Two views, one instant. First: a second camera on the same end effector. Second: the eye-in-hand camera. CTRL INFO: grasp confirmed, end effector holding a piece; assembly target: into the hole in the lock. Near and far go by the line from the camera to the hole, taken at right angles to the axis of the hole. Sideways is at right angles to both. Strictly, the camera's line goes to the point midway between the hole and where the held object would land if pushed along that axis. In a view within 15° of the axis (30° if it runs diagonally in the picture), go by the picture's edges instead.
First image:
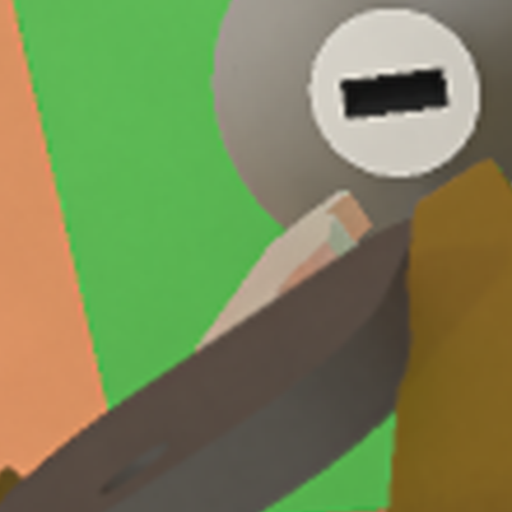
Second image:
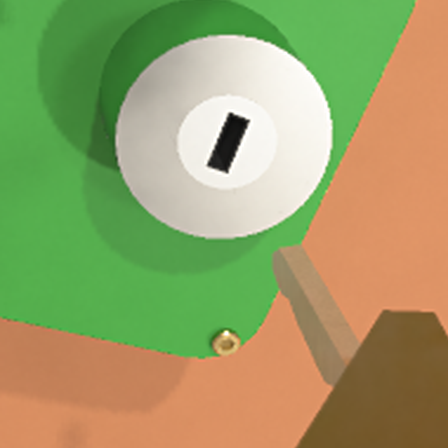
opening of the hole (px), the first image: (394, 93)
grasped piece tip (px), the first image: (336, 217)
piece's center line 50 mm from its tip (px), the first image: (177, 469)
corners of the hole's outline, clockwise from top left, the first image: (339, 80), (443, 66), (450, 107), (346, 120)
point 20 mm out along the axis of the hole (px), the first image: (355, 161)
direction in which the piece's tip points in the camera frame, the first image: [0.12, -0.33, 0.94]
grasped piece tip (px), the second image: (283, 260)
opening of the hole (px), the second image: (228, 143)
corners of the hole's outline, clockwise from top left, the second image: (228, 111), (250, 119), (227, 173), (205, 166)
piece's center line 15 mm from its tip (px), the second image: (324, 332)
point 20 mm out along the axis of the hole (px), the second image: (264, 211)
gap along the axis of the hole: 32 mm
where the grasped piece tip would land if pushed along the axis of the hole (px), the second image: (222, 144)
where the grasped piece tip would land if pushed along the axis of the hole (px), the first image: (401, 101)

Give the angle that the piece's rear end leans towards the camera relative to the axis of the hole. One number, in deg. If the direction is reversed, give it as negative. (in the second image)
-4

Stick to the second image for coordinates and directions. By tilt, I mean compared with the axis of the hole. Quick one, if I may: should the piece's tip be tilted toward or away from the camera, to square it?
Away

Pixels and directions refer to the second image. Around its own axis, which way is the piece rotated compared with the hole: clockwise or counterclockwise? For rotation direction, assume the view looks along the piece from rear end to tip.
counterclockwise

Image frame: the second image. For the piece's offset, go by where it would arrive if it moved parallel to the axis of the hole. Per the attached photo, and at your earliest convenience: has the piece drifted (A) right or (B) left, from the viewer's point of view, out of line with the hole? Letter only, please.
B

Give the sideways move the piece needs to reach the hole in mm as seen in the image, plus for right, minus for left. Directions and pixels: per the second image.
+1 mm

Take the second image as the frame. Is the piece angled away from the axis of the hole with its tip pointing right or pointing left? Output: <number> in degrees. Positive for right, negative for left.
-1

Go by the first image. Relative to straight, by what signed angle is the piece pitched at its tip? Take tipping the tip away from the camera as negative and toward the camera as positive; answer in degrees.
-4°

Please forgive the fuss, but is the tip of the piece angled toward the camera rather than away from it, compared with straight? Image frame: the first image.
No
